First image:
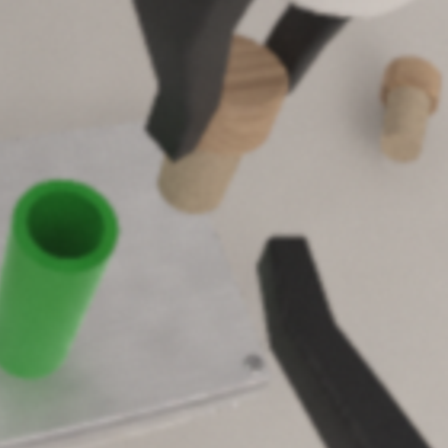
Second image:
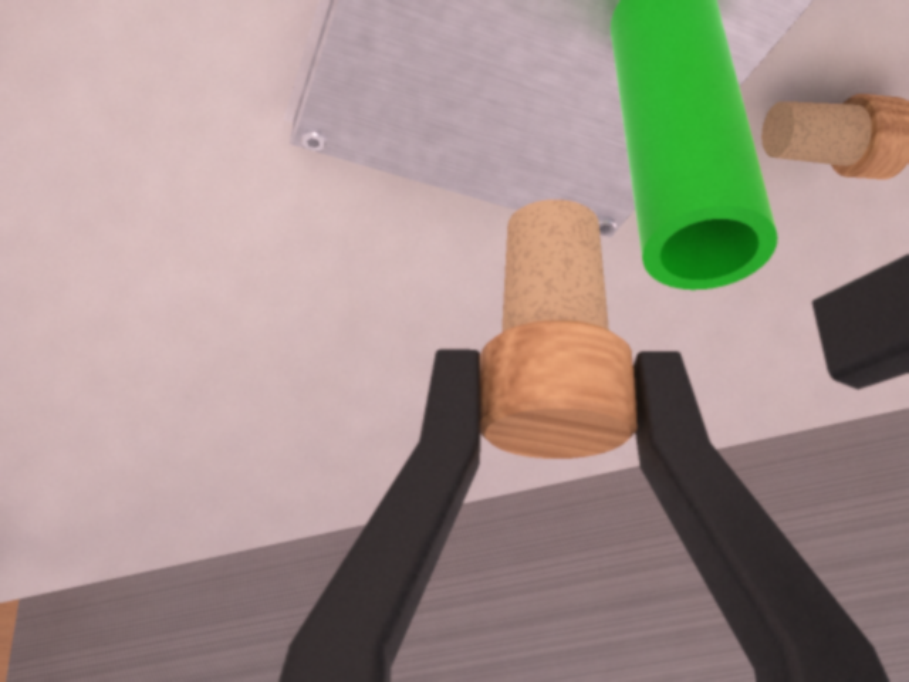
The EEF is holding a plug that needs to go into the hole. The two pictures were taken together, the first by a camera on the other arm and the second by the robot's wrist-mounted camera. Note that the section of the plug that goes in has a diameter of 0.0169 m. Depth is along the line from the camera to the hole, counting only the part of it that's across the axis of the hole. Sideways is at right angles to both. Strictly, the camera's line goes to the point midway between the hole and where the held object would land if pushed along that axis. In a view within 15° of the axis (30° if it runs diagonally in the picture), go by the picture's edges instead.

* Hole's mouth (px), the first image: (65, 224)
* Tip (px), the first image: (190, 187)
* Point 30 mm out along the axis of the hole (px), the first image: (91, 144)
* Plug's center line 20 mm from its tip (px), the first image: (211, 128)
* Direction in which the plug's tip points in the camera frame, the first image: [-0.09, 0.60, 0.80]
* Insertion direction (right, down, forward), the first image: [-0.14, 0.51, 0.85]
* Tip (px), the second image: (552, 226)
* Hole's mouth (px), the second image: (708, 250)
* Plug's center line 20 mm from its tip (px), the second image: (555, 330)
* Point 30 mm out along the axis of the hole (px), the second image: (737, 395)
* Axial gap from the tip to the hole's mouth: 2.4 mm
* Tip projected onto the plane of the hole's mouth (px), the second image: (552, 216)
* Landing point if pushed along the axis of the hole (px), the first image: (187, 193)
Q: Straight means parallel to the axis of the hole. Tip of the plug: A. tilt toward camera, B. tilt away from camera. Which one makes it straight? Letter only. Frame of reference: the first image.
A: B
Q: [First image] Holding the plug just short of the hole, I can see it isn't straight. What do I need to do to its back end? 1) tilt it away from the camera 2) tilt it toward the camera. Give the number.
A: 2
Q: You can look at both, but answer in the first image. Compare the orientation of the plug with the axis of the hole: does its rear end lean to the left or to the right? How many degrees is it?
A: 5 degrees left
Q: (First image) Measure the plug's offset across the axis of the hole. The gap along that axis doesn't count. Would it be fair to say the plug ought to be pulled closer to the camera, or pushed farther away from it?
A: pulled
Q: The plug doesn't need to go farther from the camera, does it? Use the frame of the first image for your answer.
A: No, it doesn't.
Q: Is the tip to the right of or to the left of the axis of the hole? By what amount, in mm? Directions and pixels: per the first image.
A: 22.2 mm right
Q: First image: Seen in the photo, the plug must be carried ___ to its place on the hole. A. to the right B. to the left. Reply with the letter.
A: B
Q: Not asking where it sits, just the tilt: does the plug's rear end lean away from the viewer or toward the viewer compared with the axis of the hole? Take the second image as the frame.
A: Away
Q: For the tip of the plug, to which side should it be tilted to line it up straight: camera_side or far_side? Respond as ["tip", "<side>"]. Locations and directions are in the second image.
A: ["tip", "far_side"]
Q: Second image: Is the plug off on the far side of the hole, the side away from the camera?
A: No
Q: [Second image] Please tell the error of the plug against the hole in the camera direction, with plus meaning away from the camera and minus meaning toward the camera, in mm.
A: -15.9 mm
